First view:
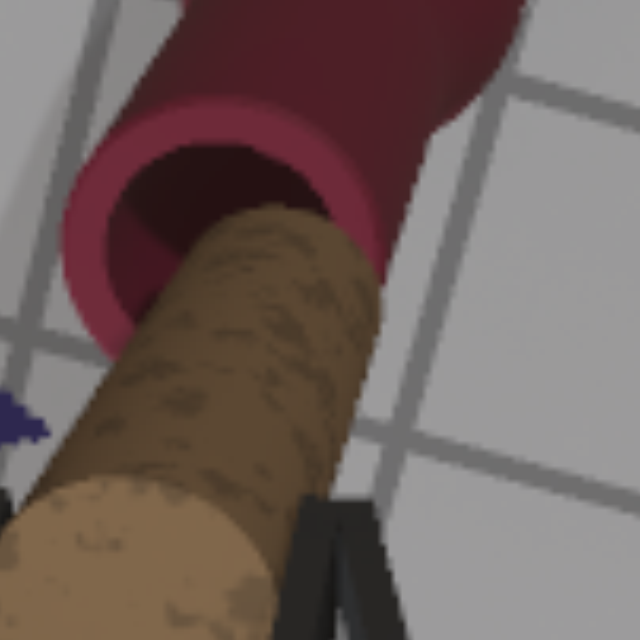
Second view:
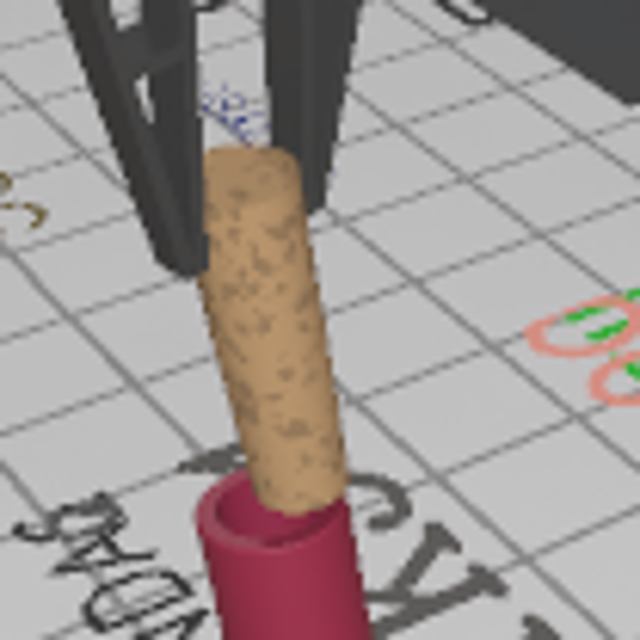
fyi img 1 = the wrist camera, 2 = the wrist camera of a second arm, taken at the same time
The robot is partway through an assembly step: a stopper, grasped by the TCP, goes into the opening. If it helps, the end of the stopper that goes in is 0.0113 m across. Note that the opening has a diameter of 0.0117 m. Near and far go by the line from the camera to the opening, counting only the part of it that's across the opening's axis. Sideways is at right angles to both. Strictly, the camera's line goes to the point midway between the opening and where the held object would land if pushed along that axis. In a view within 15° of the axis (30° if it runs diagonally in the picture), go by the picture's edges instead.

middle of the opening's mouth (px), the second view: (270, 504)
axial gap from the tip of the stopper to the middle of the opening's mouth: 1.9 mm
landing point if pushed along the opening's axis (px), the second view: (304, 497)
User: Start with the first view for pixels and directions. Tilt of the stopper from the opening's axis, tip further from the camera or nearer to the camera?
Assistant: nearer
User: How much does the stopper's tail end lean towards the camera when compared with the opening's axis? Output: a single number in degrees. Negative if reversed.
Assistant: -2
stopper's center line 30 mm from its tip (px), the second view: (249, 241)
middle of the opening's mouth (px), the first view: (221, 255)
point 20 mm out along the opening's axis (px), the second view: (236, 345)
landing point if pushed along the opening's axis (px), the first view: (284, 293)
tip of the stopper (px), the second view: (301, 482)
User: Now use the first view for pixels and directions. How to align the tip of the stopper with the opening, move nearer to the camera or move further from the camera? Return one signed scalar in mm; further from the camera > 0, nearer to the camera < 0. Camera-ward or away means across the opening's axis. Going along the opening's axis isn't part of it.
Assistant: -0.5
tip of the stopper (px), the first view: (279, 305)
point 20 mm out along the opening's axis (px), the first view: (159, 387)
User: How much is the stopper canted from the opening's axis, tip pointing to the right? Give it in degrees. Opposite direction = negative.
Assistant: 1
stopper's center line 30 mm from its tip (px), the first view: (164, 545)
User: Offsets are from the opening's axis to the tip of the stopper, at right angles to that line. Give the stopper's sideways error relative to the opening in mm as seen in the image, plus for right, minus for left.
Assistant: +3.6 mm
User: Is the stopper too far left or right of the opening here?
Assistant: right
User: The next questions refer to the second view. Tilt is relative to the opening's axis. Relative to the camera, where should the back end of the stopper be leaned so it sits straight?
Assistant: Away from the camera
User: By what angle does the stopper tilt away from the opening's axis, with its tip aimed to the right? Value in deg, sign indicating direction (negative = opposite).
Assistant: 1
